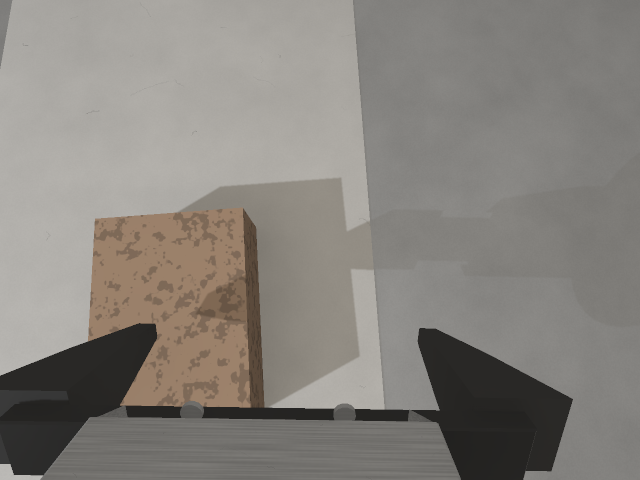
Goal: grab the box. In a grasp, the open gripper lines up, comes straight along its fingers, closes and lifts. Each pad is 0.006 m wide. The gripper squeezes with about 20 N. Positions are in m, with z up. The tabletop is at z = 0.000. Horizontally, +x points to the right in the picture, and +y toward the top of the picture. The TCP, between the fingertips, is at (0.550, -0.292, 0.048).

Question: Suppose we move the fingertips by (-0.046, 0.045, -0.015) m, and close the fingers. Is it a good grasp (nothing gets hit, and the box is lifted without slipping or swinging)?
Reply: Yes

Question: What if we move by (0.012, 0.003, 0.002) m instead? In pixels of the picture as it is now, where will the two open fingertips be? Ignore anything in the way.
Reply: (188, 321) and (452, 326)

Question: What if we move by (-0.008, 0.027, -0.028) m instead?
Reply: (171, 267) and (379, 271)

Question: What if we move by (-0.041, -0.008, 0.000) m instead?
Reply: (40, 352) and (307, 357)

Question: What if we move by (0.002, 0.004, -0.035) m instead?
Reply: (194, 319) and (399, 322)

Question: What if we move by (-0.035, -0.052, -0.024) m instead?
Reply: (84, 459) and (323, 463)

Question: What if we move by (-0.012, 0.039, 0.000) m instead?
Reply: (136, 228) and (382, 233)

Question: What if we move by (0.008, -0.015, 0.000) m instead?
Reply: (174, 372) and (442, 377)
